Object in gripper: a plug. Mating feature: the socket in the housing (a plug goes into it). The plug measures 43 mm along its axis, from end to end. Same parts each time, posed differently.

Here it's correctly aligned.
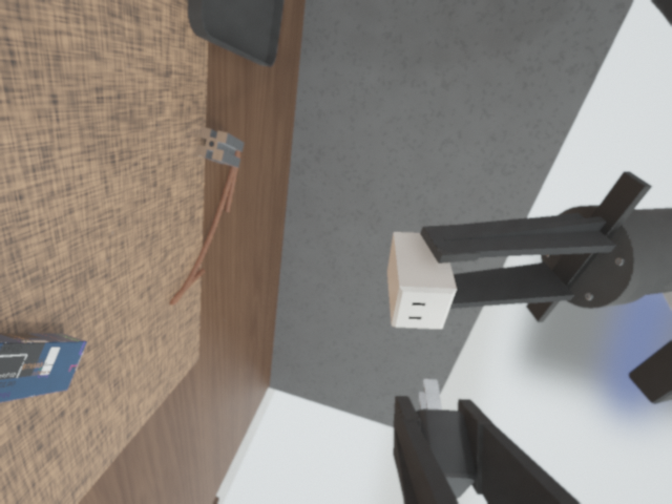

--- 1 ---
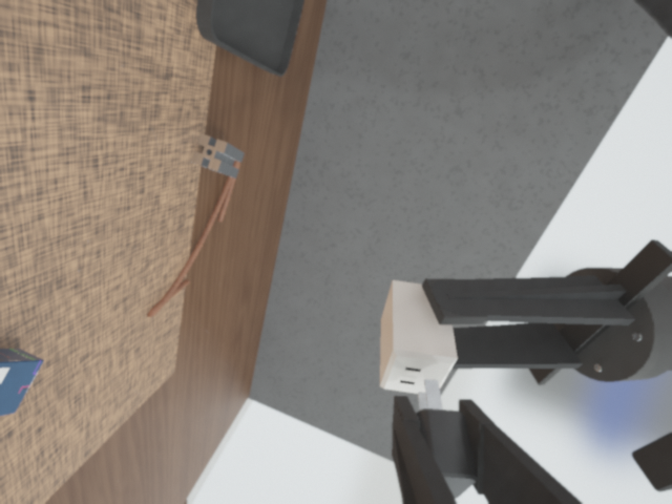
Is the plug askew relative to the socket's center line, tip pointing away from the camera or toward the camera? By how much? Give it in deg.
toward, 2°
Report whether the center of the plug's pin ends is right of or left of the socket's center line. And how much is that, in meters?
right, 0.008 m
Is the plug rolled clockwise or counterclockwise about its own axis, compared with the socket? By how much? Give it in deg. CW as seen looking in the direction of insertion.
counterclockwise, 1°
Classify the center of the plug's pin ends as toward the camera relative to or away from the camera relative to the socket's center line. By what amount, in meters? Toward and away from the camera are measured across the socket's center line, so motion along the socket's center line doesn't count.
toward, 0.003 m
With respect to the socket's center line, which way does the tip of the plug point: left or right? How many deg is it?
left, 3°
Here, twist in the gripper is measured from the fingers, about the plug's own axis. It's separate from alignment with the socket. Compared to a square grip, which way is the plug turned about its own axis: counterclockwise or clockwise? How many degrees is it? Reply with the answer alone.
clockwise, 4°
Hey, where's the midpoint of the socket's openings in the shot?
[410, 376]
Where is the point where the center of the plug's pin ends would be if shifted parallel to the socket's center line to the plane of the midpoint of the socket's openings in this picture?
[426, 373]

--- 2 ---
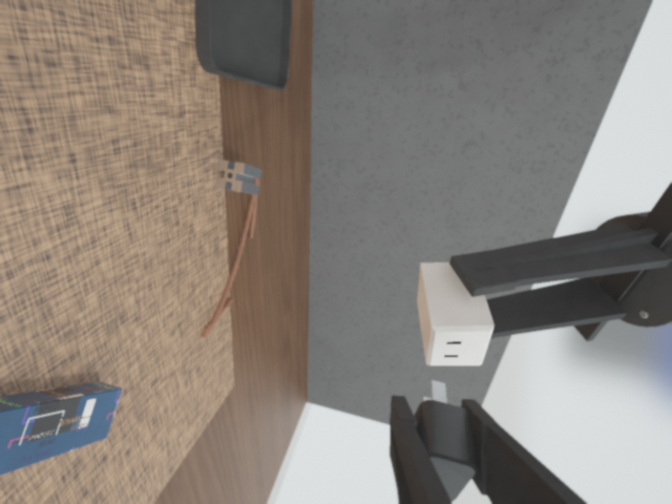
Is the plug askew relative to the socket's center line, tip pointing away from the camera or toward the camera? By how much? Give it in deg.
away, 13°
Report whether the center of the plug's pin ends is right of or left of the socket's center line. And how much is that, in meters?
left, 0.013 m
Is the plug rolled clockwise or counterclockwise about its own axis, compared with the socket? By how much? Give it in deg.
clockwise, 15°
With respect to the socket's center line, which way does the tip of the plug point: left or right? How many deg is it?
right, 4°
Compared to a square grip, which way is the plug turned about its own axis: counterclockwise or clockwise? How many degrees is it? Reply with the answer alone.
clockwise, 9°
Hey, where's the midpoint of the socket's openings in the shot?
[452, 349]
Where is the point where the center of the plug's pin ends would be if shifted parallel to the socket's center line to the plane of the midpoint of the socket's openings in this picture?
[427, 349]

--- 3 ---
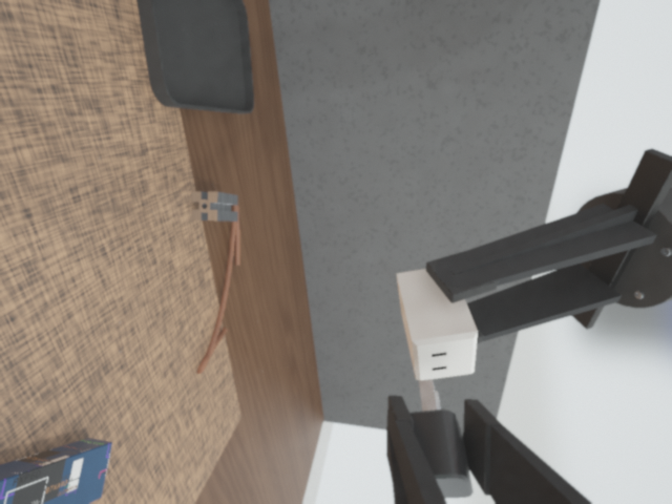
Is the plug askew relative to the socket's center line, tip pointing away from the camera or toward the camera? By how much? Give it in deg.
toward, 2°
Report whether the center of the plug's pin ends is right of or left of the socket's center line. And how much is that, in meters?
left, 0.008 m
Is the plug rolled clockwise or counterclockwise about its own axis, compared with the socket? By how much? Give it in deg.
counterclockwise, 10°
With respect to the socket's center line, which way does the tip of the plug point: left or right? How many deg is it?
right, 5°
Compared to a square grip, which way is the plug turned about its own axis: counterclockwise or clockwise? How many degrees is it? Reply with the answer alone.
counterclockwise, 22°
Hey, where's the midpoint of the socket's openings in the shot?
[439, 361]
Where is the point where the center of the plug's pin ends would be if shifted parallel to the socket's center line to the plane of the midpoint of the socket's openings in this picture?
[423, 364]

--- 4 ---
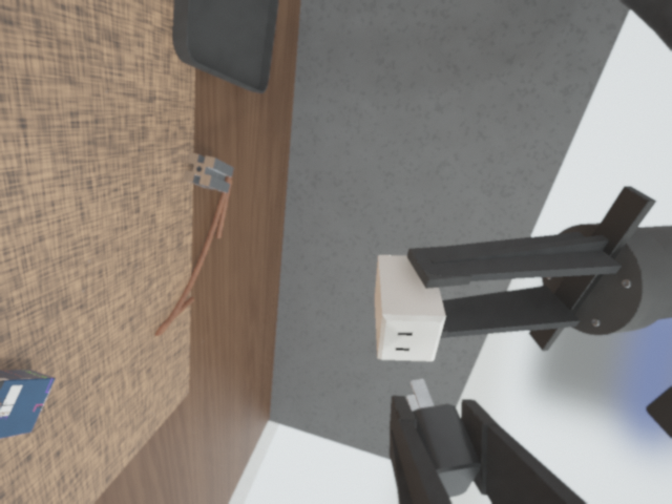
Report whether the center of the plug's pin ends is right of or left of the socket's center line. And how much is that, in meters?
right, 0.003 m
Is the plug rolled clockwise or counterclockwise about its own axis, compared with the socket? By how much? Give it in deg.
clockwise, 1°
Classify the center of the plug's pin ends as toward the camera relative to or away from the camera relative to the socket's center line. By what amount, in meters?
away, 0.008 m
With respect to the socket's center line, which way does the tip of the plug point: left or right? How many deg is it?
left, 12°
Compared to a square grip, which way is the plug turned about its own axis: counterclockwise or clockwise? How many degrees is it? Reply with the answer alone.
0°
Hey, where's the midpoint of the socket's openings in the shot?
[403, 341]
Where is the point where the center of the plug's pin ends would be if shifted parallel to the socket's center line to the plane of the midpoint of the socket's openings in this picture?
[409, 351]

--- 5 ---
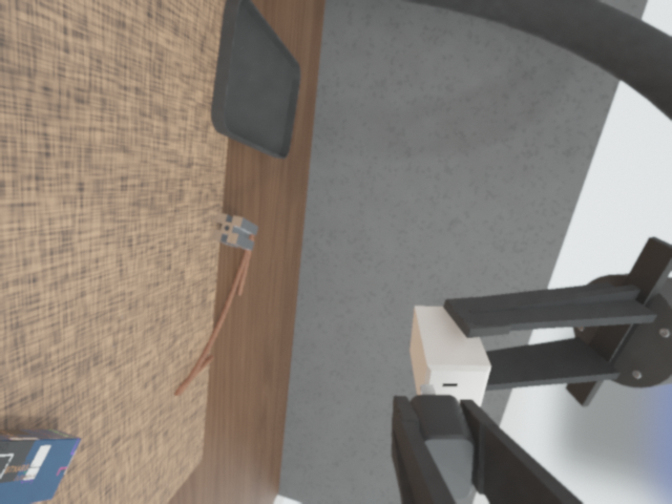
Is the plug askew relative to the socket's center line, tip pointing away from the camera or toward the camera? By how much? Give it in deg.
away, 13°
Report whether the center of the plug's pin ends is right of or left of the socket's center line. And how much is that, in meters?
left, 0.011 m
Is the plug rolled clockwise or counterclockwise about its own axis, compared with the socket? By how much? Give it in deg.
counterclockwise, 2°
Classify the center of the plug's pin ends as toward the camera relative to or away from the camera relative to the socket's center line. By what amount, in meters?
toward, 0.006 m
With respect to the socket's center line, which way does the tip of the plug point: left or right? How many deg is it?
left, 3°
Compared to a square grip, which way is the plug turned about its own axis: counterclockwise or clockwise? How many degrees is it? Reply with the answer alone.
counterclockwise, 5°
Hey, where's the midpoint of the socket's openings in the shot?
[448, 393]
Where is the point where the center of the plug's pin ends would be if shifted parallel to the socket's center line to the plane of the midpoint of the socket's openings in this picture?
[424, 388]
